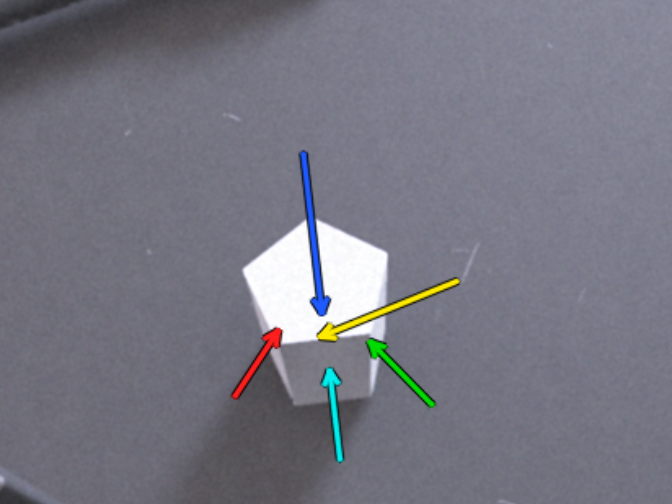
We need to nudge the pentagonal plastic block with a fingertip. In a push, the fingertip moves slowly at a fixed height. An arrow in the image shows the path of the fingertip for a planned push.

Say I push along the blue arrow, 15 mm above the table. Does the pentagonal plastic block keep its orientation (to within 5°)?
Yes
